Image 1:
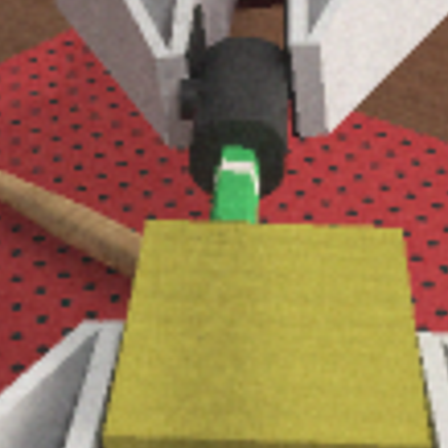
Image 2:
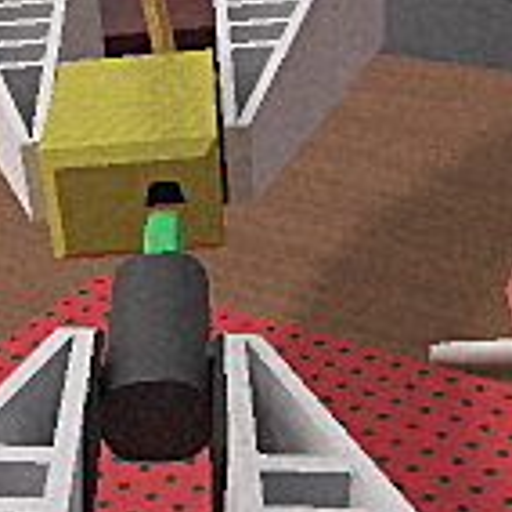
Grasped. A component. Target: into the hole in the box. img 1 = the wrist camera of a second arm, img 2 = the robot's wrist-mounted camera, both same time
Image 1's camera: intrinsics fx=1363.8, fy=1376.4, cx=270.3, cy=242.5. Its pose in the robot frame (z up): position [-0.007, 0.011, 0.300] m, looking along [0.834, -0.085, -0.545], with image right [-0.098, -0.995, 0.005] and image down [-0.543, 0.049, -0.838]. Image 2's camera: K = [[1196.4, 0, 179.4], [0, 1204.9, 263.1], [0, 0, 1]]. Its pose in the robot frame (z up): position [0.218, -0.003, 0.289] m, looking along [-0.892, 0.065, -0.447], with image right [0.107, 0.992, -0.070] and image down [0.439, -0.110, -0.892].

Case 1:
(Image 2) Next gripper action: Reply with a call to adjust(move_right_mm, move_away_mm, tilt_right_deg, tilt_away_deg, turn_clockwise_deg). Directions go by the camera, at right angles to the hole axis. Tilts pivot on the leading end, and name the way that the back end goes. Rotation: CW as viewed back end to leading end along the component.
adjust(0.0, 0.1, 0, 0, 0)

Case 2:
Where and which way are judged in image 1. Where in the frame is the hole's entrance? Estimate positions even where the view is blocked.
(227, 274)

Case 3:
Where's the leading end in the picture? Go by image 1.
(231, 231)

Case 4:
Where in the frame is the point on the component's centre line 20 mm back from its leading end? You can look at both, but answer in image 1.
(239, 135)

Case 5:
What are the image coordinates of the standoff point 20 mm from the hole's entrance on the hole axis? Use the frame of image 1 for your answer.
(236, 168)

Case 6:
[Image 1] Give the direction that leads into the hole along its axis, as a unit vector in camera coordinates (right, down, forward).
[-0.02, 0.50, -0.87]

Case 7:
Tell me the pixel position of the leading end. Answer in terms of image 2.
(163, 222)

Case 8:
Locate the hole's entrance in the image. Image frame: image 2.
(164, 193)

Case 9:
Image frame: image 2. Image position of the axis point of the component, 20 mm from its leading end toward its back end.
(160, 319)

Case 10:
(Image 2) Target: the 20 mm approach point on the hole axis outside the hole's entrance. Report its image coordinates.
(161, 281)

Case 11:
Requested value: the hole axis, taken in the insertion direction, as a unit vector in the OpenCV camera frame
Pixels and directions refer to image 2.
[0.01, -0.50, 0.87]

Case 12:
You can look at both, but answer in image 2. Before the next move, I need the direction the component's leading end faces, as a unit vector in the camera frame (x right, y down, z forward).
[0.01, -0.50, 0.87]

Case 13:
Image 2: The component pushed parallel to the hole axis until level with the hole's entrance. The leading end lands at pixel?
(164, 192)

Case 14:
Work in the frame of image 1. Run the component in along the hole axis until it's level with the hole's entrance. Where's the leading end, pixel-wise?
(227, 273)
